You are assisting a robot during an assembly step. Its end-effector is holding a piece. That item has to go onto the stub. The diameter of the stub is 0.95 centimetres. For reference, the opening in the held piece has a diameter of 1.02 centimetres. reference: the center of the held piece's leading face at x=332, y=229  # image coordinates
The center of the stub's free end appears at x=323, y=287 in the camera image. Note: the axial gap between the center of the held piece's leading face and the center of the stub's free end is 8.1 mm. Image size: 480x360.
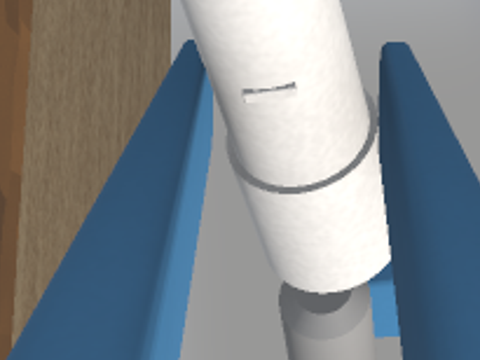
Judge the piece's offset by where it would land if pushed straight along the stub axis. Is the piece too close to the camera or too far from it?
Too far

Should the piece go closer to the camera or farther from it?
Closer

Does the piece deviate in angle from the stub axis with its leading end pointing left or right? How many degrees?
Right, 7°

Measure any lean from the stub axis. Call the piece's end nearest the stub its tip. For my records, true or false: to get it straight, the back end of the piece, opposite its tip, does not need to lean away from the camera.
True
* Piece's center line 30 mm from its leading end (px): x=268, y=21
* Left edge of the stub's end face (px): x=294, y=291
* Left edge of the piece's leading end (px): x=263, y=244
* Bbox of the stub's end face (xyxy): [294, 261, 352, 314]
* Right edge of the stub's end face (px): x=352, y=283
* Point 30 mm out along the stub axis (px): x=297, y=97
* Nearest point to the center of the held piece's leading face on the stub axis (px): x=317, y=241
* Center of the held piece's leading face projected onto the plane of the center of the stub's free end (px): x=338, y=275
